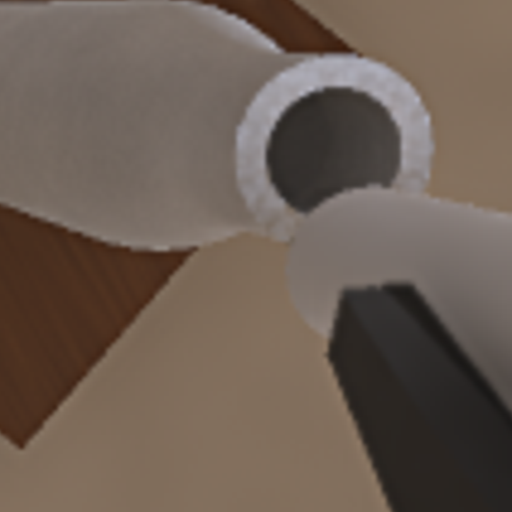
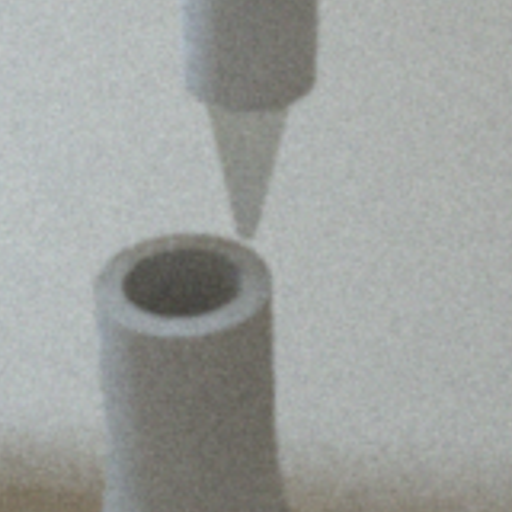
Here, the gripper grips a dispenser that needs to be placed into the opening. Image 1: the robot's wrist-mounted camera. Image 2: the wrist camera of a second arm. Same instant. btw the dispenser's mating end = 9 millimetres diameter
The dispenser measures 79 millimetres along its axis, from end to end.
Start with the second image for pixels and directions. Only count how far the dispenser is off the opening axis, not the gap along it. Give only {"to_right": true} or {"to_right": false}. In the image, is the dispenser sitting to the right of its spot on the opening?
{"to_right": true}
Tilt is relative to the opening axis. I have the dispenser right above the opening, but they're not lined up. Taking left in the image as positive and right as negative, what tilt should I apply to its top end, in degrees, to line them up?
2°
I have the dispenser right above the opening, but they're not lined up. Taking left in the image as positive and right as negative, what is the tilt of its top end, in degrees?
-2°
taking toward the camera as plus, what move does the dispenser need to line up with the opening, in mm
+5.7 mm
